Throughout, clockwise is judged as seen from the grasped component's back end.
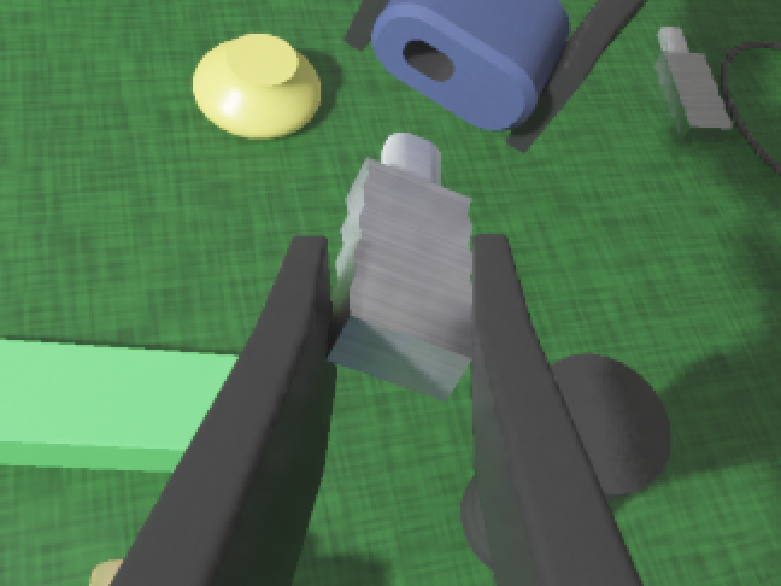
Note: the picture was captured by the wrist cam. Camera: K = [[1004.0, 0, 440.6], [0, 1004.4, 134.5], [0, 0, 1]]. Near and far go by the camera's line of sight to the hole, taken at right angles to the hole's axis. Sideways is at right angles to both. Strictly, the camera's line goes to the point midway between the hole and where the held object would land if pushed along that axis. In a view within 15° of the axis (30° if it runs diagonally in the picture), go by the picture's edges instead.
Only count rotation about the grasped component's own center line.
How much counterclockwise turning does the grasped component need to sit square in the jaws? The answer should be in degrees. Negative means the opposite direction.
25
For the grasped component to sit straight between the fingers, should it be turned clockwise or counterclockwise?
Counterclockwise
